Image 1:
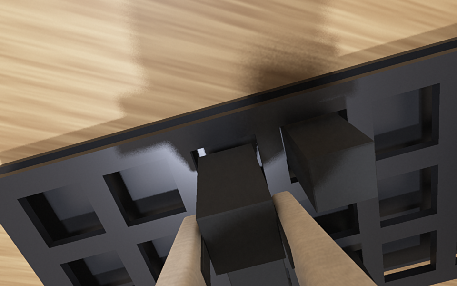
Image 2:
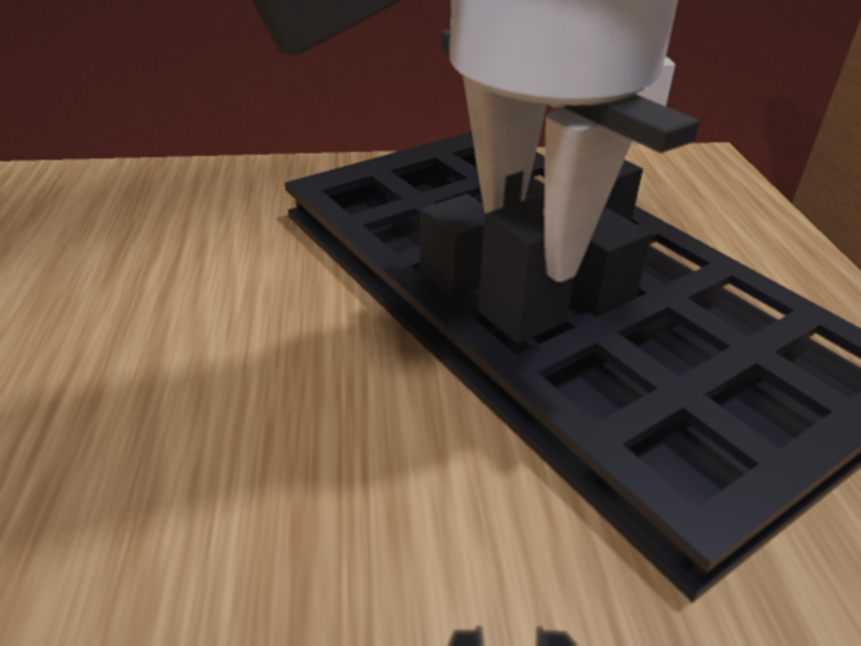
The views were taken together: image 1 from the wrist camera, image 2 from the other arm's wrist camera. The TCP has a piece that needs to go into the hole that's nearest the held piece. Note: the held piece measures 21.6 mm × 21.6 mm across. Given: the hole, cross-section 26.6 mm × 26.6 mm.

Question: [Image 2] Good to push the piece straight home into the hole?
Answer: Yes. It's lined up and straight, so guide it straight in.
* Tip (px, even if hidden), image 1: [231, 173]
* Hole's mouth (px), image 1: [230, 171]
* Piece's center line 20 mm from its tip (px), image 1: [236, 201]
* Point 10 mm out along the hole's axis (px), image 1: [233, 184]
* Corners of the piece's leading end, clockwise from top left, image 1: [199, 157], [250, 144], [261, 187], [213, 200]
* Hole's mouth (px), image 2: [521, 320]
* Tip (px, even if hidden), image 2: [521, 316]
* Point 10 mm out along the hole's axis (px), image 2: [524, 297]
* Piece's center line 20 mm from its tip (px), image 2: [527, 268]
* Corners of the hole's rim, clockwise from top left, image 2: [467, 313], [525, 289], [575, 327], [516, 355]
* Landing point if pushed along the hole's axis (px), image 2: [521, 320]
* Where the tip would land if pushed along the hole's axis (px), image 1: [230, 171]

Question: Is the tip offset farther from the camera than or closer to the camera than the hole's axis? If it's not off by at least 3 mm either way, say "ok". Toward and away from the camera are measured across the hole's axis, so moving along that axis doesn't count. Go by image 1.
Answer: ok
